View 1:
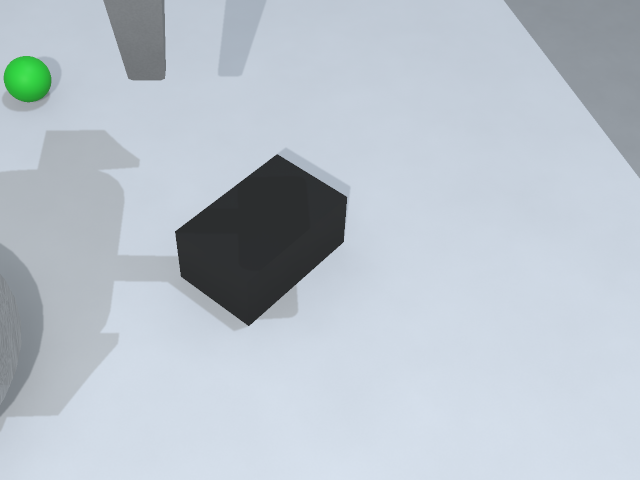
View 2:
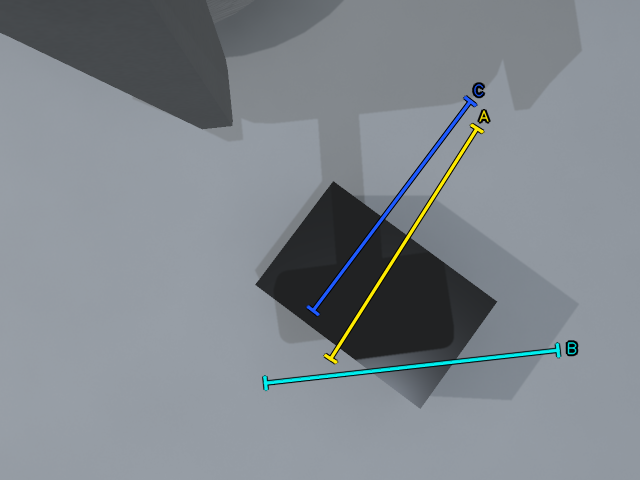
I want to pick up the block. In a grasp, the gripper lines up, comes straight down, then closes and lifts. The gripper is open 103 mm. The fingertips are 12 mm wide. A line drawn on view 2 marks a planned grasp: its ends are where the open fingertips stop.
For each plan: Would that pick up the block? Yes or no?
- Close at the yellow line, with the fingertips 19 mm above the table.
Yes
